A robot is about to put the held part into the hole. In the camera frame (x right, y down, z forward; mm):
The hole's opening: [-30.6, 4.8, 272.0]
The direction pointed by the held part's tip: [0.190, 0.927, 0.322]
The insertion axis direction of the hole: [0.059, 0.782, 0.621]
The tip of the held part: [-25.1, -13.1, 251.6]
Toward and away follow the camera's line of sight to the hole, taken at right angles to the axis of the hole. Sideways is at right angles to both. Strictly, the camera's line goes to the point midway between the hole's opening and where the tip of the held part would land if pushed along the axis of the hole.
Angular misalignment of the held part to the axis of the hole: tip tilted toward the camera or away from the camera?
Toward
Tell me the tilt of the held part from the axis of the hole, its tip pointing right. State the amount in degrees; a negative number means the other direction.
4.3
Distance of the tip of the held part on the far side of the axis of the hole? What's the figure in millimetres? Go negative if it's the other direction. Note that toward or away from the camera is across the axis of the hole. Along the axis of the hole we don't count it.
-6.0
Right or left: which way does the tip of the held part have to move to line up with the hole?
Left
